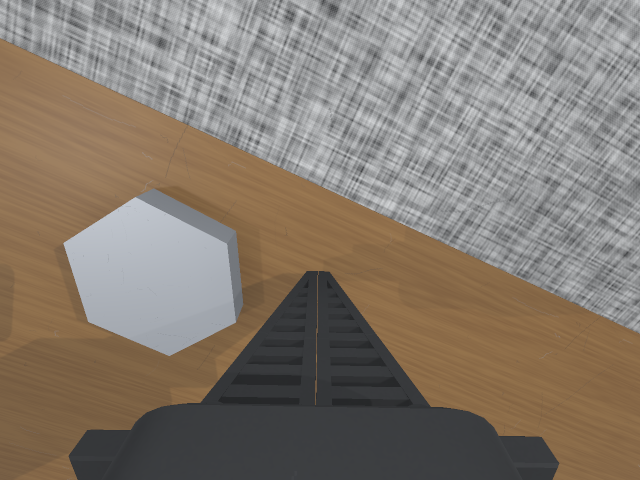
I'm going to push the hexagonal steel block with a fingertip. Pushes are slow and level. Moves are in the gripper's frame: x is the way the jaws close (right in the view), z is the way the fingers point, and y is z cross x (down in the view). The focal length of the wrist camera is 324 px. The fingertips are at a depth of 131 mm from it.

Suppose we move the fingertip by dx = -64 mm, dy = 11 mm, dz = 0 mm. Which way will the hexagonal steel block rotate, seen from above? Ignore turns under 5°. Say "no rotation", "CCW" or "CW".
CW

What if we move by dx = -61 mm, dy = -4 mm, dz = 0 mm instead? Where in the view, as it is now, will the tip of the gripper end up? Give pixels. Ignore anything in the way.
(165, 271)

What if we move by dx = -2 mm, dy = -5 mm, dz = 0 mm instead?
(312, 271)
